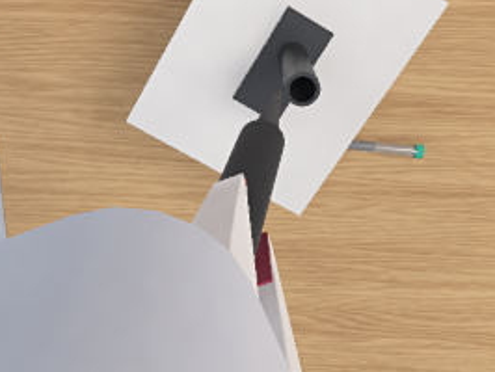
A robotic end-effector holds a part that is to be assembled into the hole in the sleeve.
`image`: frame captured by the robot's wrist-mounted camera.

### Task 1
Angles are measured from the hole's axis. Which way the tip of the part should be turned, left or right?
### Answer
It should be turned to the left.

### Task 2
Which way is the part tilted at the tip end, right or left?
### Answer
Right

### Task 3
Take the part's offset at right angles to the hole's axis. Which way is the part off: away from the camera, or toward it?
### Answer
toward

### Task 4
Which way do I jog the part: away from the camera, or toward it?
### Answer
away

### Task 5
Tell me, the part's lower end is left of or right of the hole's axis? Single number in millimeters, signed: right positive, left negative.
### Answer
-10.5

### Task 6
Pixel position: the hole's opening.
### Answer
[302, 89]

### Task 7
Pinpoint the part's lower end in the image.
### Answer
[278, 93]

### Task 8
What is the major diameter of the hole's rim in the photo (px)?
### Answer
27

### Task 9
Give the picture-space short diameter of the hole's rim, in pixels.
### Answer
26

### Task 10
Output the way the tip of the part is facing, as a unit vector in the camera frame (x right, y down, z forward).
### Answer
[0.16, -0.43, 0.89]

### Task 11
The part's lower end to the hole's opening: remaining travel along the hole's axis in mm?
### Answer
Unclear from this far: about 0 to 16 mm. A closer look would settle it.

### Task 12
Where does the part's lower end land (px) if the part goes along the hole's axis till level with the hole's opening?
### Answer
[277, 87]

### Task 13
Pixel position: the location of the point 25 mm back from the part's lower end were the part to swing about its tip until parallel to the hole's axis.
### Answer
[281, 111]
